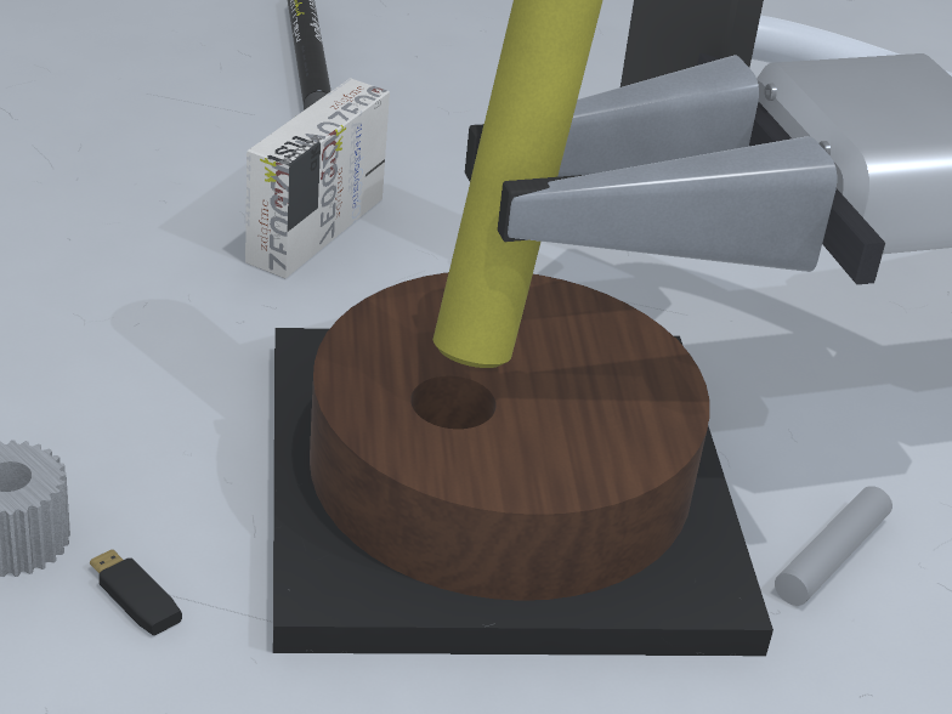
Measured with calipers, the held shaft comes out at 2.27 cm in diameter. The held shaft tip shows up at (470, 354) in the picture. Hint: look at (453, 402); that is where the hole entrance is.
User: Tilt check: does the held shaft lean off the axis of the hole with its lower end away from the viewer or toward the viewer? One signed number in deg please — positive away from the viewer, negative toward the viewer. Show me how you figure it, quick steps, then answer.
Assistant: If it were straight, the held shaft would be seen about 54° from end-on
It's seen about 70° from end-on
Its top leans 70 - 54 = 16° away from the viewer, so its lower end points toward the viewer
Answer: -16
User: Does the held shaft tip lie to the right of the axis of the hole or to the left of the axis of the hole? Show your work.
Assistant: Lower end at (470, 354), hole at (453, 402)
Gap along the axis ≈ 14.9 mm
Pushed straight in, it lands at (465, 395)
Its miss has a component of 11.7 px to the right
Scale that way ≈ 3.5 px/mm
Offset = 11.7 / 3.5 = 3.3 mm
Answer: Right
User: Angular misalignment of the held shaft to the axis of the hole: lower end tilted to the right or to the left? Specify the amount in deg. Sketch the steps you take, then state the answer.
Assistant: Lower end at (470, 354)
50 mm back along its center line: (512, 186)
If it were straight, that would be at (487, 202)
The difference has a component of 22.9 px to the right
At about 3.74 px/mm, that's 22.9 / 3.74 = 6.1 mm
Its top leans asin(6.1 / 50) = 7° that way, so its lower end points to the left
Answer: 7° left
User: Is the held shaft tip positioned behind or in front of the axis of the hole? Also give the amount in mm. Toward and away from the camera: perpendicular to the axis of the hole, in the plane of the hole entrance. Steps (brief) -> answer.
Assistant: Lower end at (470, 354), hole at (453, 402)
Gap along the axis ≈ 14.9 mm
Pushed straight in, it lands at (465, 395)
Its miss has a component of 7.6 px away from the viewer
Scale that way ≈ 2.14 px/mm
Offset = 7.6 / 2.14 = 3.6 mm
Answer: 3.6 mm behind
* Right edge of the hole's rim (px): (496, 406)
